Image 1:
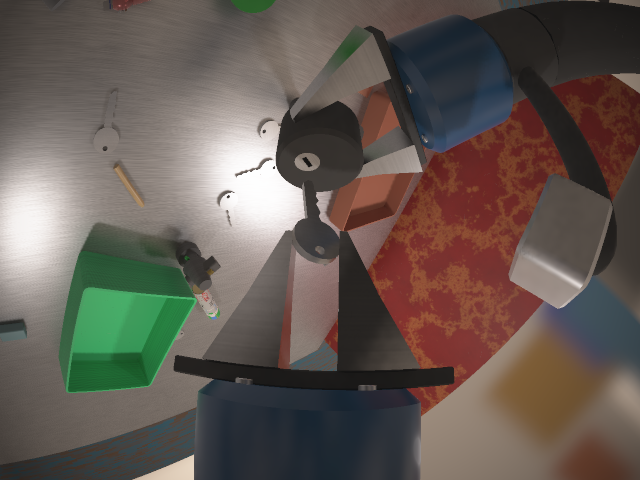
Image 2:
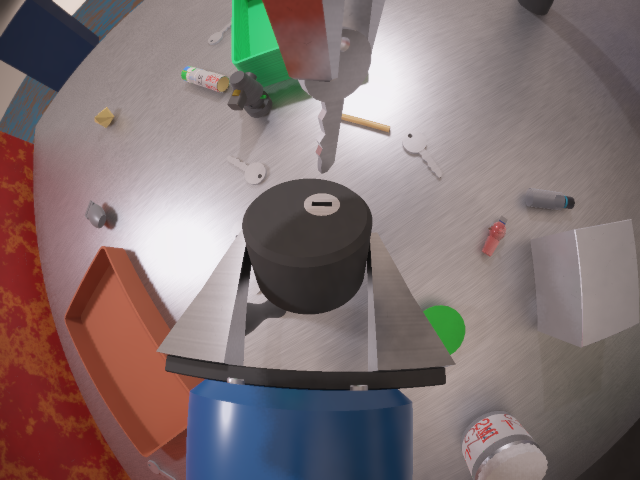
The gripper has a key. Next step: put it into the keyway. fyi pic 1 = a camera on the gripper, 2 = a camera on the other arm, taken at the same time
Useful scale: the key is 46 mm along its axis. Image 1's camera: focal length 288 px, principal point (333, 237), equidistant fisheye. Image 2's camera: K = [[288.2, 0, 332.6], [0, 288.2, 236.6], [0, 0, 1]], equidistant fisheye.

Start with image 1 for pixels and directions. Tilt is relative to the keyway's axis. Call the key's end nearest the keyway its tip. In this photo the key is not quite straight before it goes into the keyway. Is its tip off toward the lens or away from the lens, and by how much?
Away from the lens, 9.8°
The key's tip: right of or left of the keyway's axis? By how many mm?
Right, 1 mm
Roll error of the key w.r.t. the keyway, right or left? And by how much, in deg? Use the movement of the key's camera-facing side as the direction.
Left, 36.0°
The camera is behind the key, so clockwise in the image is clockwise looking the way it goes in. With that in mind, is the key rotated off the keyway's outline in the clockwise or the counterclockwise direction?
It's rotated off in the counterclockwise direction.
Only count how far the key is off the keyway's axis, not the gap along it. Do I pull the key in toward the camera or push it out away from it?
Push it out away from the camera, 1 mm.
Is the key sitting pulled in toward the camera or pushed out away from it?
Pulled in toward the camera, 1 mm.
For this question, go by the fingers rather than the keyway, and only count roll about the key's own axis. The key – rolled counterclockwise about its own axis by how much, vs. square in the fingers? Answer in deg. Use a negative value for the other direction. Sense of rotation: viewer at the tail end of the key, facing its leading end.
-28.7
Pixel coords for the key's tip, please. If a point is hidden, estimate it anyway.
(309, 182)
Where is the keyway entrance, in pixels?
(307, 162)
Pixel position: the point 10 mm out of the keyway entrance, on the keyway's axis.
(306, 176)
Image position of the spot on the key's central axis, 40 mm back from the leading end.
(317, 247)
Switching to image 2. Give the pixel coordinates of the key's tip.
(322, 171)
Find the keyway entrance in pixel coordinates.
(321, 204)
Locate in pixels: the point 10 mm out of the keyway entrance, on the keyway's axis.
(321, 181)
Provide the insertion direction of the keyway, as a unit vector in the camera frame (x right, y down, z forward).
[-0.02, 0.71, 0.70]
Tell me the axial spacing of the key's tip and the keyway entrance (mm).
15 mm
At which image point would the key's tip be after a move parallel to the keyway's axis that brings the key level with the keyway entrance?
(322, 207)
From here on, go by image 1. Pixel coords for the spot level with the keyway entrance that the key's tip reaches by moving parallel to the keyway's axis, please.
(310, 160)
